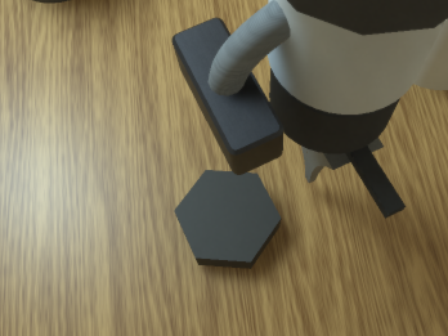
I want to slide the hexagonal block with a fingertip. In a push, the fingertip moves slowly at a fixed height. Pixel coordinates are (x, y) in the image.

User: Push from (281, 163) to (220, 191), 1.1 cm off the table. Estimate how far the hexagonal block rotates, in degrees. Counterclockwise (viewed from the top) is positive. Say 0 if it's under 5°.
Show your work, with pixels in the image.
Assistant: In the image, it goes mostly left.
The center of mass is at (228, 218).
The push's line passes above the center of mass.
Pushing left, above the center of mass, turns it counterclockwise.
Answer: 25
